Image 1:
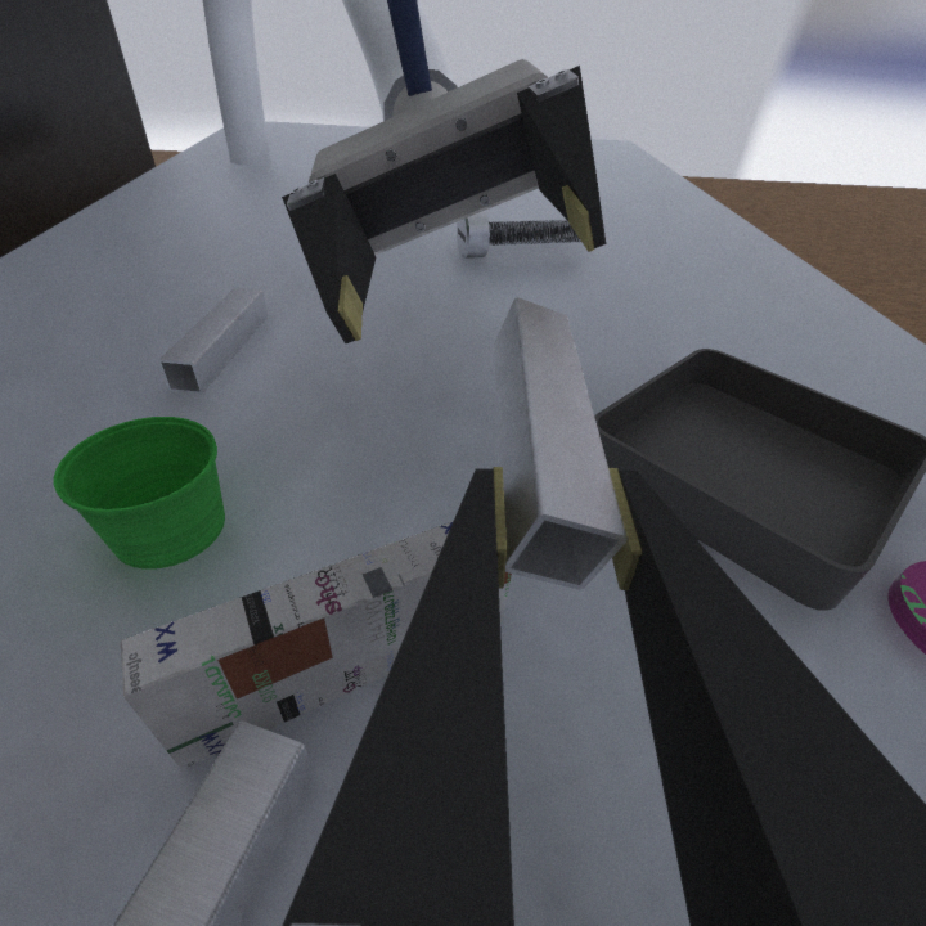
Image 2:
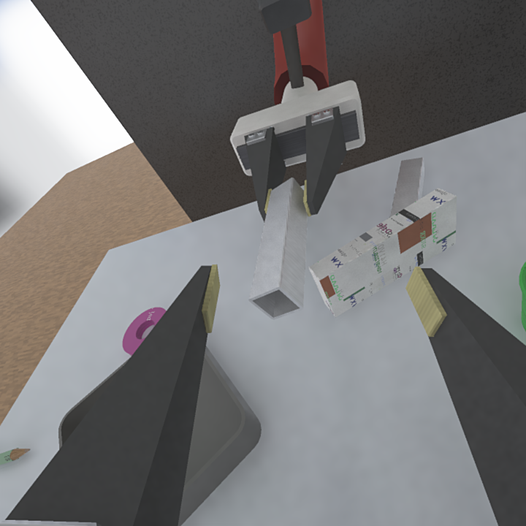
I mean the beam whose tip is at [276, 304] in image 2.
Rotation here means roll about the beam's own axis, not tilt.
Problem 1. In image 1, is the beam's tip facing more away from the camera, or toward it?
Away
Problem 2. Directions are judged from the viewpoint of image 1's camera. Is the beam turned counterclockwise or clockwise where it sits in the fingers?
Clockwise
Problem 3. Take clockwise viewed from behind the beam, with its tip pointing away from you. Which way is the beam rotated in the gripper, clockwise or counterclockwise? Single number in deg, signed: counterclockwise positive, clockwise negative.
-20
